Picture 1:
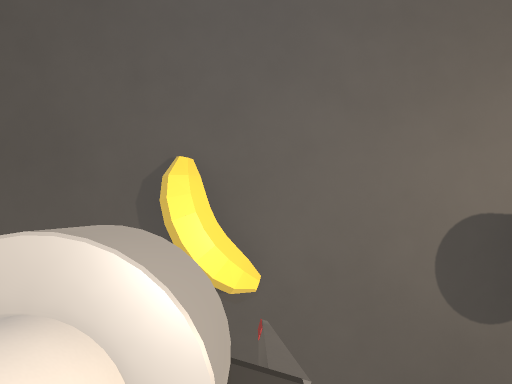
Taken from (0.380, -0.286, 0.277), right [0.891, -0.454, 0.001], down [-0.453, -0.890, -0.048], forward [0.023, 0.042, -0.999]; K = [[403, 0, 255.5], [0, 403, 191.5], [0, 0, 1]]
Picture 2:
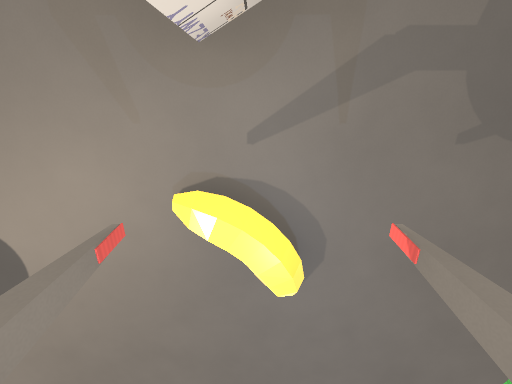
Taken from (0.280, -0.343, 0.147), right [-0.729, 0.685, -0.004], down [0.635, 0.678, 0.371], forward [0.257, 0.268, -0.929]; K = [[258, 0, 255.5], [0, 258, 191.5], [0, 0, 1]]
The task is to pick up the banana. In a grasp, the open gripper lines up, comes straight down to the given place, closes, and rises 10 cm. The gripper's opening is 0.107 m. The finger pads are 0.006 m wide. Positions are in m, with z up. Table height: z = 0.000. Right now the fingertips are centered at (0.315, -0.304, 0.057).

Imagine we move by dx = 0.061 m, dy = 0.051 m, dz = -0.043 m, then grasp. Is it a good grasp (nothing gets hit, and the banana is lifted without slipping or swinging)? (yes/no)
no

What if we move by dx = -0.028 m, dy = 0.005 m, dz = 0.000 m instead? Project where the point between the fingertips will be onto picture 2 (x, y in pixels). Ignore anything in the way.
(319, 194)

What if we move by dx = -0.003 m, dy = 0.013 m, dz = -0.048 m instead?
(275, 198)

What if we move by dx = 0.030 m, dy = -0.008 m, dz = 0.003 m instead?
(191, 263)

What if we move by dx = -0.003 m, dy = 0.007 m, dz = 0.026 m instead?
(281, 280)

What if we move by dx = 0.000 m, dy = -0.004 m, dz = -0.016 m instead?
(251, 205)

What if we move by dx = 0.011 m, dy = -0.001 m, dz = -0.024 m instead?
(239, 216)

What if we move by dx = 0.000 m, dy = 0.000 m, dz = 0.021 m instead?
(257, 261)

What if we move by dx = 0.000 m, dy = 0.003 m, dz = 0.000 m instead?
(261, 233)
